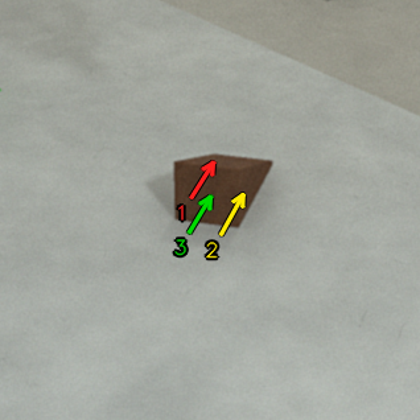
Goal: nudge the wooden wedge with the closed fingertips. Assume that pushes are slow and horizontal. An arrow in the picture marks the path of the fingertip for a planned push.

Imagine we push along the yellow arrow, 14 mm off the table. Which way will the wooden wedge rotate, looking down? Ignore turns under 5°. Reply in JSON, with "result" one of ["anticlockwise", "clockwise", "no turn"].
{"result": "anticlockwise"}

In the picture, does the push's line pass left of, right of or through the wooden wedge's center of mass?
Right of it

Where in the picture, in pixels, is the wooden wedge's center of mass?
[220, 181]

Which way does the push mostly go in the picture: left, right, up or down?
up
